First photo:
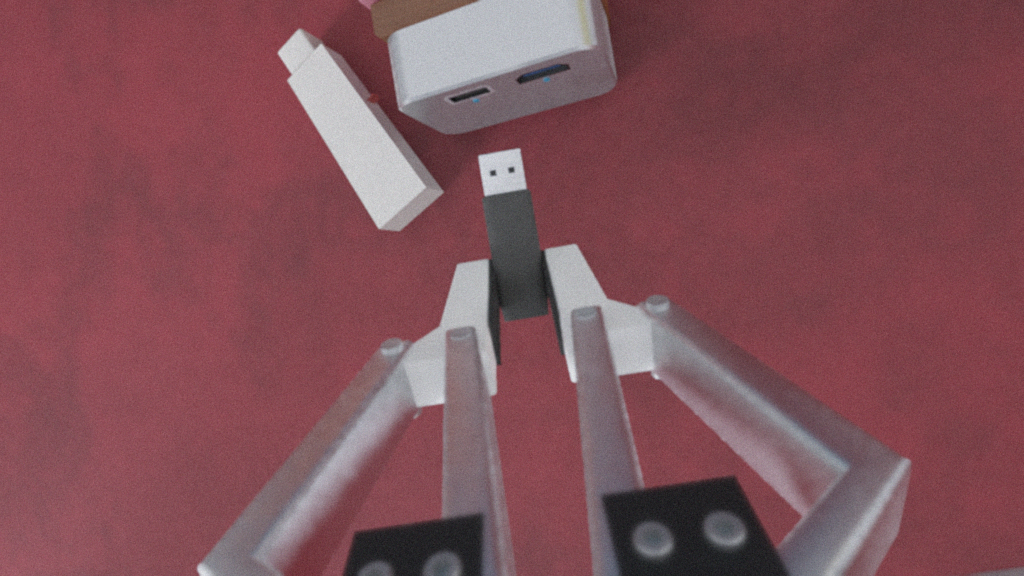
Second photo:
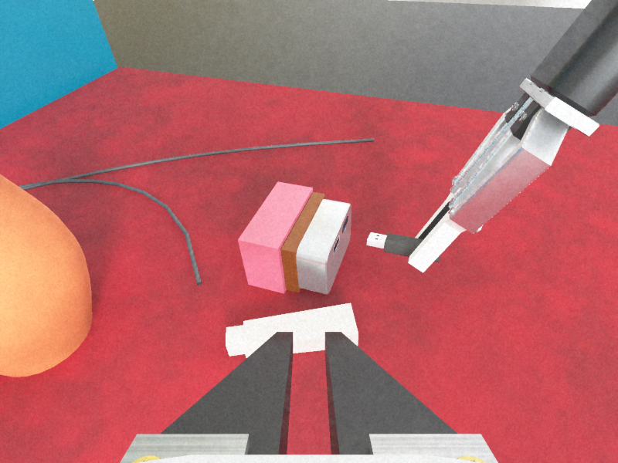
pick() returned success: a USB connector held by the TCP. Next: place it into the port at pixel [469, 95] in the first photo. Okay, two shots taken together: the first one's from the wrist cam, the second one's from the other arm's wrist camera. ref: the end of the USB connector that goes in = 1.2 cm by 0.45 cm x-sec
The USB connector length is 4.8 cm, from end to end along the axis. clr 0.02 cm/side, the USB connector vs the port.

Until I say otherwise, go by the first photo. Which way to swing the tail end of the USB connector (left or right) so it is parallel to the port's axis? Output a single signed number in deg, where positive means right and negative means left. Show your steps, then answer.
Leading end at [499, 153]
30 mm back along its center line: [516, 256]
If it were straight, that would be at [516, 256]
The difference has a component of 0.0 px right
At about 3.48 px/mm, that's 0.0 / 3.48 = 0.0 mm
Its tail end leans asin(0.0 / 30) = 0° that way
Answer: 0
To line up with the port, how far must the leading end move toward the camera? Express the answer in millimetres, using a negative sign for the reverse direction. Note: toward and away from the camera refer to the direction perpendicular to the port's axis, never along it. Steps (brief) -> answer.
The first photo: leading end at [499, 153], port at [469, 95]
The second photo: leading end at [368, 238], port at [336, 244]
Let g be the gap along the axis, d the offset away from the first photo's camera, and s the offset to the right in the first photo
s ≈ 5.9 mm
In the first photo it looks 16.9 mm out along the axis: 0.94 g + 0.35 d - 0.01 s = 16.9
In the second photo it looks -8.6 mm across the axis (down is positive): 0.89 d - 0.45 s = -8.6
Solving: g = 20.5 mm, d = -6.7 mm
Answer: -6.7
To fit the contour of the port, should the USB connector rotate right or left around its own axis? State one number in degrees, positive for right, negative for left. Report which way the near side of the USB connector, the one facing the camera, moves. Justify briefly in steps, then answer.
Across its leading end, its midline runs from [478, 157] to [520, 150]
Matched to the port, that would run from [480, 158] to [519, 148]
So it's rolled about 16° right
Answer: -16
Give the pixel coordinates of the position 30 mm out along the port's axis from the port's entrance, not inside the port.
[485, 193]
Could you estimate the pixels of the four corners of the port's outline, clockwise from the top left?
[447, 98], [485, 86], [491, 91], [454, 102]
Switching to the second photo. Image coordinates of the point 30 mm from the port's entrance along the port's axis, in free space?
[379, 253]
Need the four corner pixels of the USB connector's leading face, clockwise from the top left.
[370, 232], [369, 237], [366, 245], [367, 239]
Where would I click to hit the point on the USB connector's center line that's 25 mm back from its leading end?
[405, 245]
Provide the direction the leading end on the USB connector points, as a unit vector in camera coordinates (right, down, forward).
[-0.94, -0.19, 0.28]
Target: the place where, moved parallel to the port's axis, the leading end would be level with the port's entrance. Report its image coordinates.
[339, 232]
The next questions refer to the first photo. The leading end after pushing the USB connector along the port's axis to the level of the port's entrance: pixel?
[487, 83]
